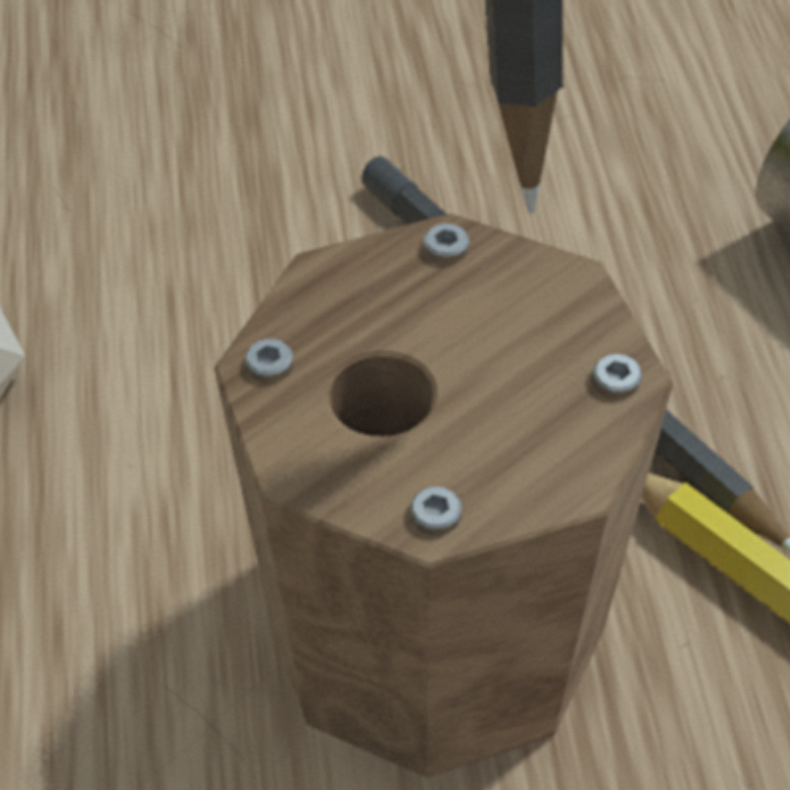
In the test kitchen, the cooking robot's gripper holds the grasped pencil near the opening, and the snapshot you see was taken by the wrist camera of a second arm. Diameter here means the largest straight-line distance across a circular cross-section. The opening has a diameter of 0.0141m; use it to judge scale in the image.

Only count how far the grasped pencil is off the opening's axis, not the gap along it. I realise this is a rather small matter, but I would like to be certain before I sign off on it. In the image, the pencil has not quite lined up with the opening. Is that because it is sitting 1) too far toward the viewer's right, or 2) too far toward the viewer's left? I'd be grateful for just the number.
1
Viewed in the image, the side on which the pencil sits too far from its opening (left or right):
Right
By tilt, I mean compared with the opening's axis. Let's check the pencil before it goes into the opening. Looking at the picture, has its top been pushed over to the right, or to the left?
Left
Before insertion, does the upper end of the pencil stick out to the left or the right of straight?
left
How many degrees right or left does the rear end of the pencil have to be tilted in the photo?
6.7° right.
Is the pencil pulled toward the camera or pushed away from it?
pushed
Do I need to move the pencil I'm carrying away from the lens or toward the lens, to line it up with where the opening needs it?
I need to move it toward the lens.
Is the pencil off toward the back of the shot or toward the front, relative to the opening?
Toward the back
